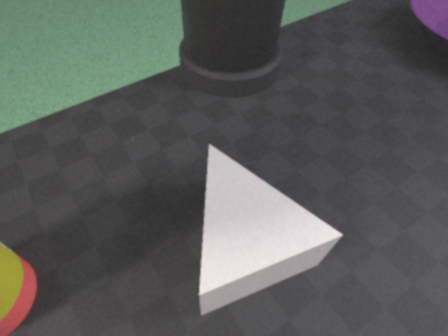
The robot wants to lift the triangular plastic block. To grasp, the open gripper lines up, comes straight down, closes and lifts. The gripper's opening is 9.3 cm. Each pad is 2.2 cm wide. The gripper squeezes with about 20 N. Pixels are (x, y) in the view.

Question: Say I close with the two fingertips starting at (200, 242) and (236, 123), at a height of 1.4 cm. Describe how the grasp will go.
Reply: A finger hits the triangular plastic block on the way in.
